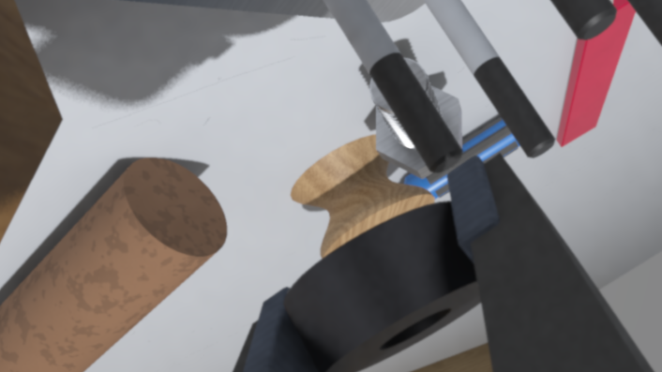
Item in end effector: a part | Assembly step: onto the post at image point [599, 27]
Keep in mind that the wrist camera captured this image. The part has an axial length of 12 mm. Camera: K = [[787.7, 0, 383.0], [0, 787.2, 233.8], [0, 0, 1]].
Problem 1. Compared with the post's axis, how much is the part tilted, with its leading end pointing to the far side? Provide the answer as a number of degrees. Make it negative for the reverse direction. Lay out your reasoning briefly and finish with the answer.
If it were straight, the part would be seen about 77° from end-on
It's seen about 76° from end-on
Its tail end leans 77 - 76 = 1° to the near side, so its leading end points to the far side
Answer: 1

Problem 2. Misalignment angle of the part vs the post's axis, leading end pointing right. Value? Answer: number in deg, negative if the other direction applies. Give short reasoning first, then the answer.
Leading end at (374, 256)
10 mm back along its center line: (409, 317)
If it were straight, that would be at (410, 317)
The difference has a component of 0.9 px left
At about 7.06 px/mm, that's 0.9 / 7.06 = 0.1 mm
Its tail end leans asin(0.1 / 10) = 1° that way, so its leading end points right
Answer: 1
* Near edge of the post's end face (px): (599, 20)
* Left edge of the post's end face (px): (583, 38)
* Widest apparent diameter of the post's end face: 39 px
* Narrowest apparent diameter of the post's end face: 11 px
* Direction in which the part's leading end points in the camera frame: [-0.48, -0.84, 0.26]
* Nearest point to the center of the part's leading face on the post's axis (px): (641, 84)
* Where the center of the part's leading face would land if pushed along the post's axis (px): (341, 199)
